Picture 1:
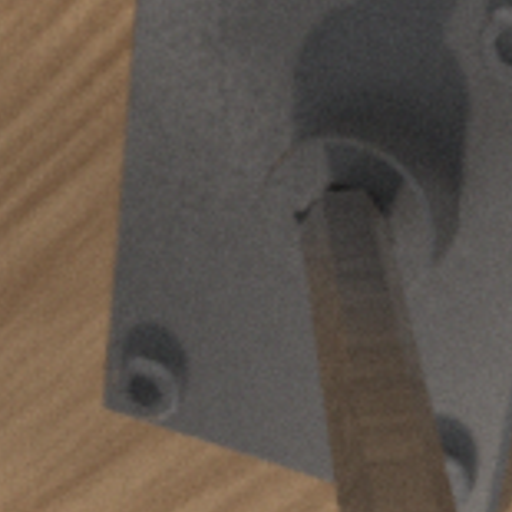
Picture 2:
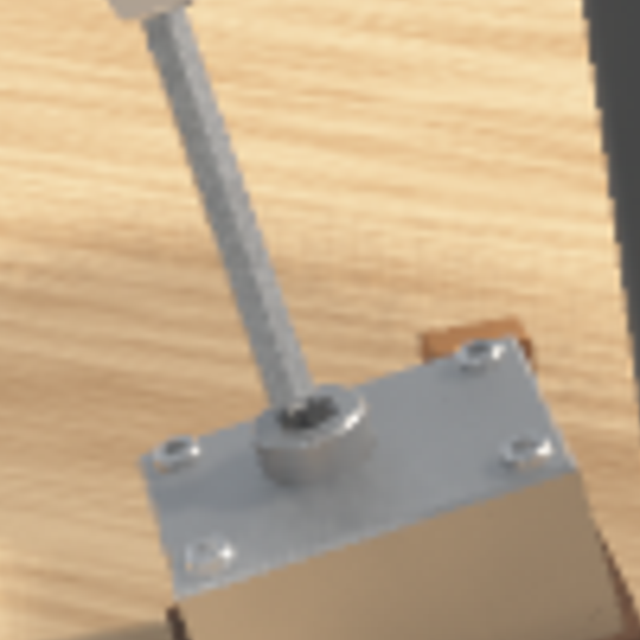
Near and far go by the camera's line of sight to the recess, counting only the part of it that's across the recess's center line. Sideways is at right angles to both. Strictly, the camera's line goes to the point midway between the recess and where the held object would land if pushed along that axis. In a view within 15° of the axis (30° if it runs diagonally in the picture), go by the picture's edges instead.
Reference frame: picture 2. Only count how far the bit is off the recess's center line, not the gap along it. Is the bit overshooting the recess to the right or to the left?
left
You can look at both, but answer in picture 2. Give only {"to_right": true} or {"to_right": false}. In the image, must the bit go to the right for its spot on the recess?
{"to_right": true}
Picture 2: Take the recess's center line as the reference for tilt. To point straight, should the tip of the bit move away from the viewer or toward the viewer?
away
